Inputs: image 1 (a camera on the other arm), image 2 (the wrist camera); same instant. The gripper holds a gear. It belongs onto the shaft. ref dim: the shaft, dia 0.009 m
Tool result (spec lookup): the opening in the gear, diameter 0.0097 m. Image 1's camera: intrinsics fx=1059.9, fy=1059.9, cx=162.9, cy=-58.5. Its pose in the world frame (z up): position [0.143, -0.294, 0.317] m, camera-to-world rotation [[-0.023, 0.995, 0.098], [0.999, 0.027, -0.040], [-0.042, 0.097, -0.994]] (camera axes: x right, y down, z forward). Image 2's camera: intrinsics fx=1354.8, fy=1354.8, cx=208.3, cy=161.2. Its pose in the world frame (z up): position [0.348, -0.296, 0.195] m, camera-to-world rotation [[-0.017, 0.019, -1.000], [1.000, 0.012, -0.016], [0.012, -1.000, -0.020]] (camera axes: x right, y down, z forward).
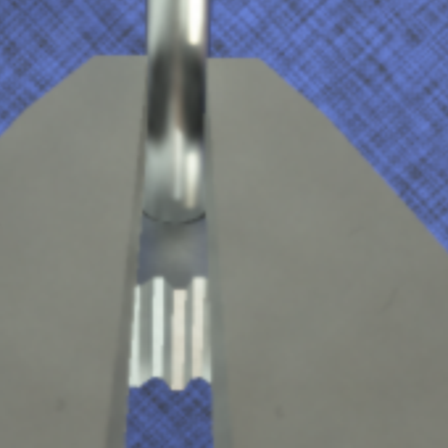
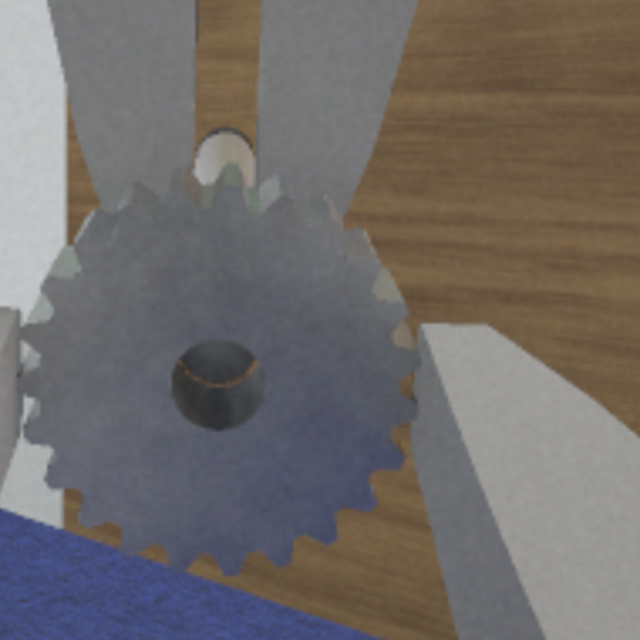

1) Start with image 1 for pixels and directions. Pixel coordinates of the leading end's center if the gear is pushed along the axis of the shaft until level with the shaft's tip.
[175, 206]

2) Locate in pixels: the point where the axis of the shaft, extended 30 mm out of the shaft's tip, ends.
[170, 391]

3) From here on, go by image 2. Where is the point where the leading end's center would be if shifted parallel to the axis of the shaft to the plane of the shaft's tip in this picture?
[219, 344]

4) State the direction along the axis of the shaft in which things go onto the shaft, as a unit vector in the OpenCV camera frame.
[0.02, -0.15, 0.99]

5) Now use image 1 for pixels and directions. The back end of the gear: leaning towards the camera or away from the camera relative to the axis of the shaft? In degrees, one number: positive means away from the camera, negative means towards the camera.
0

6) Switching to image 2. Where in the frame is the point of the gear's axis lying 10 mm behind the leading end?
[218, 372]

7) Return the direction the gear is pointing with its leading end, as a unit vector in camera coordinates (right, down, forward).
[0.02, -0.16, 0.99]

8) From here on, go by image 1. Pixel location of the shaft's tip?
[174, 206]

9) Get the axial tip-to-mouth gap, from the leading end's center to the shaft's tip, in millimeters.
0

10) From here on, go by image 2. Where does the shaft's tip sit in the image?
[217, 345]

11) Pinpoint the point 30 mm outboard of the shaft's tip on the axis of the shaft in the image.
[213, 440]

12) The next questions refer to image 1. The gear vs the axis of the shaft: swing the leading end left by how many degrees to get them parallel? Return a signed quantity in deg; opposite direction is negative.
0

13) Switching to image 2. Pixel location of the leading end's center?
[219, 345]

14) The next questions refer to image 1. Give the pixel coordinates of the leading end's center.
[175, 207]

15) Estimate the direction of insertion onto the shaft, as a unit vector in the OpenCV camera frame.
[0.02, -0.97, -0.23]

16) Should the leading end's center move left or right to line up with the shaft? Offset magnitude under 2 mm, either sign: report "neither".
neither

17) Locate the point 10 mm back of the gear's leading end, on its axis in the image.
[174, 271]
